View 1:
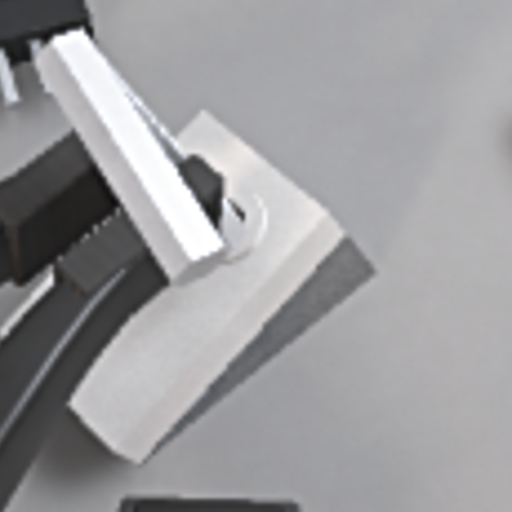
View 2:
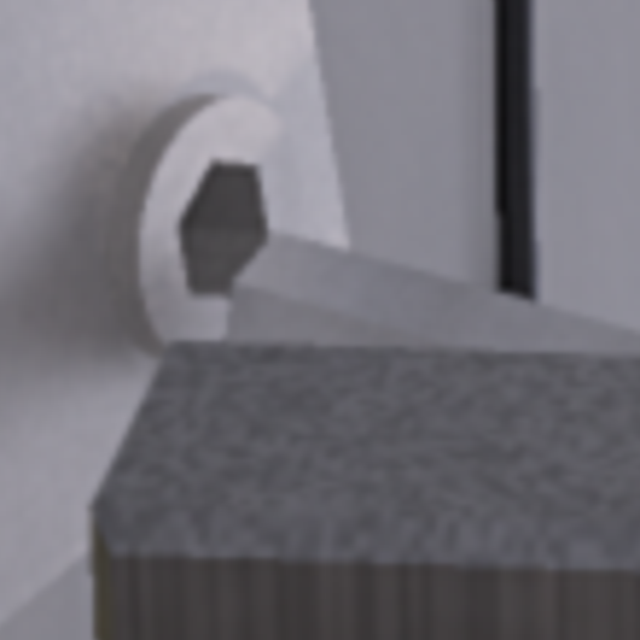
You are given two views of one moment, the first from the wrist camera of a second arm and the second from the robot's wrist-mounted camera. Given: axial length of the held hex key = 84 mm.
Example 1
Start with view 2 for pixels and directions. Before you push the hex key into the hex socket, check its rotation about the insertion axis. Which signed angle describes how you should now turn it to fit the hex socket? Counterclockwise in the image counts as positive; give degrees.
+14°
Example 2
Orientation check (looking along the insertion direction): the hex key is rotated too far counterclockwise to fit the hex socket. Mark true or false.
False
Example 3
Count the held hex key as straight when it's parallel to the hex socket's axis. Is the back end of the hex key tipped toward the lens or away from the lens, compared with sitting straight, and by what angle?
Away from the lens, 5°
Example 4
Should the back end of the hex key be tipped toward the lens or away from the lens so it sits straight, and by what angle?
Toward the lens, 5°
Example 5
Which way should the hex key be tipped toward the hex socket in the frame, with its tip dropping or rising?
dropping
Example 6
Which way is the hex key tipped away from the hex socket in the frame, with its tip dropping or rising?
rising
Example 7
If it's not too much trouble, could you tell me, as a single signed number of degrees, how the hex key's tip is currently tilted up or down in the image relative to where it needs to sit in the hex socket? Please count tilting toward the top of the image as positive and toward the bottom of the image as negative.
+8°
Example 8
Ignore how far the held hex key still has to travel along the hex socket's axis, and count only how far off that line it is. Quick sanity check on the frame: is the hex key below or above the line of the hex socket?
Below
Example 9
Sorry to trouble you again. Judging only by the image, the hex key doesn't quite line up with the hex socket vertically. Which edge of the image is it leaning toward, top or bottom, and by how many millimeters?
Bottom, 3.5 mm
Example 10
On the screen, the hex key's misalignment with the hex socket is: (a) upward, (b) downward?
(b) downward
